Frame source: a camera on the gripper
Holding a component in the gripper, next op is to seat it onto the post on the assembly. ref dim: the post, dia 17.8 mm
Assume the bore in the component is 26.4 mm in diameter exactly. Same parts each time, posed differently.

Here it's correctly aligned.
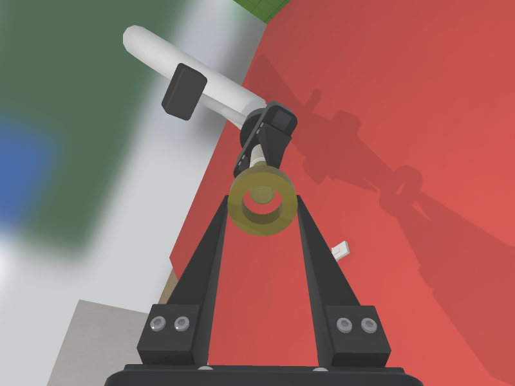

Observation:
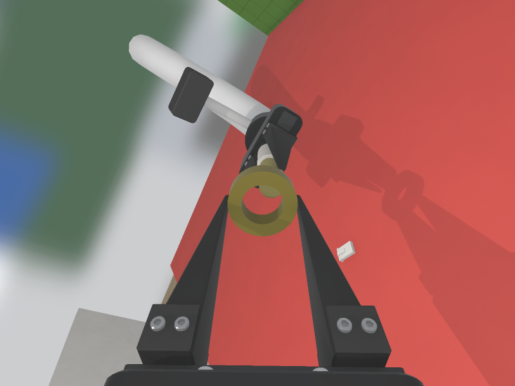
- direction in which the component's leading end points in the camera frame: [0.00, -0.35, 0.94]

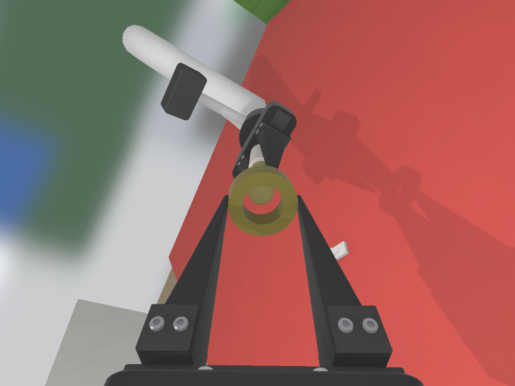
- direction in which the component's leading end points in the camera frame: [-0.07, -0.38, 0.92]

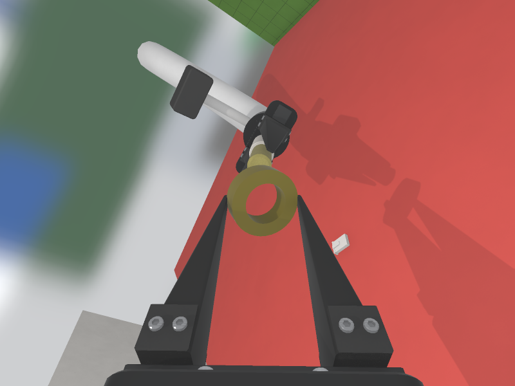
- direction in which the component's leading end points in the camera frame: [-0.31, -0.29, 0.91]

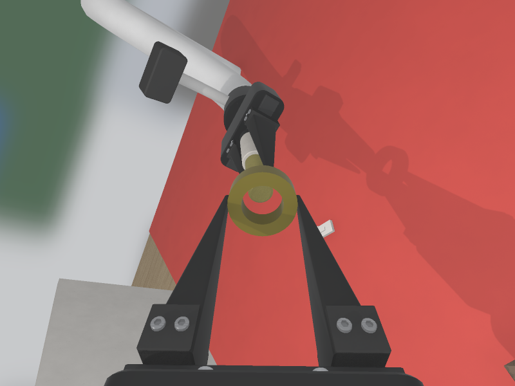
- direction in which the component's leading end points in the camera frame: [0.02, -0.38, 0.93]

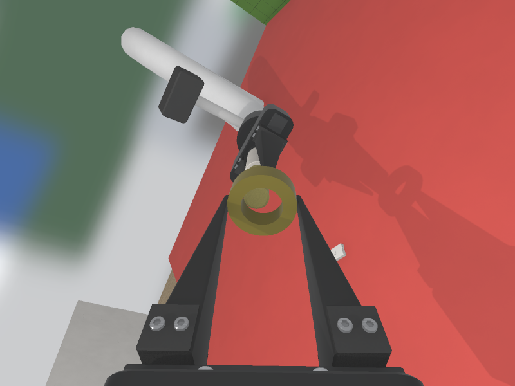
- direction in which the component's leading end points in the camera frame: [0.08, -0.46, 0.89]

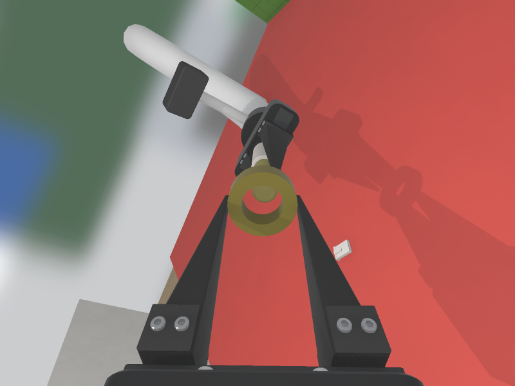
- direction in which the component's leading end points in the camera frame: [0.02, -0.38, 0.93]

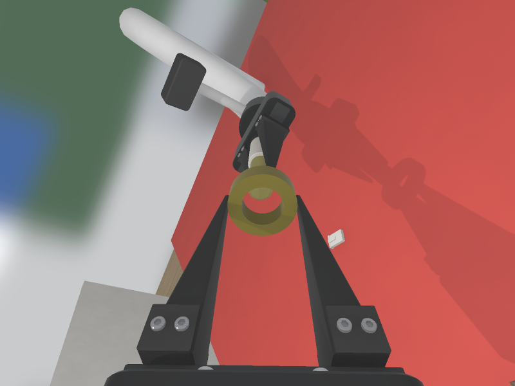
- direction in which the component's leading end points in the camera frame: [0.02, -0.44, 0.90]
